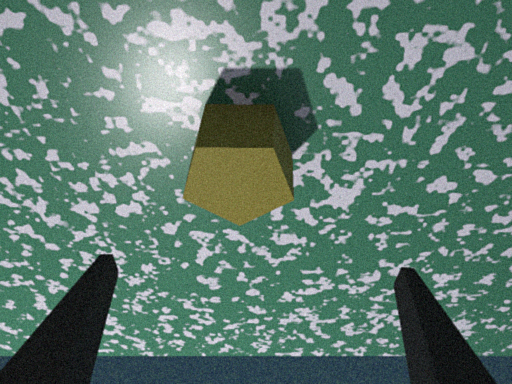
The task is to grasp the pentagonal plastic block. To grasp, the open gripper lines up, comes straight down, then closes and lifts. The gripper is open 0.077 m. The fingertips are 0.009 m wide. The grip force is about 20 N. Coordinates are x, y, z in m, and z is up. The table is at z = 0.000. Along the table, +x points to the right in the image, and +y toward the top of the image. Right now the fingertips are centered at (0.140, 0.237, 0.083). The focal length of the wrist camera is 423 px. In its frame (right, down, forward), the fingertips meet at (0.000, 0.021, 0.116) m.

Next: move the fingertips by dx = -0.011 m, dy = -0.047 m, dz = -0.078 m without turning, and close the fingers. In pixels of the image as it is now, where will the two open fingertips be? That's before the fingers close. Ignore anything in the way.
(158, 186) and (317, 193)

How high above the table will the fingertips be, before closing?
0.005 m

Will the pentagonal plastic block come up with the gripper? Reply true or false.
false
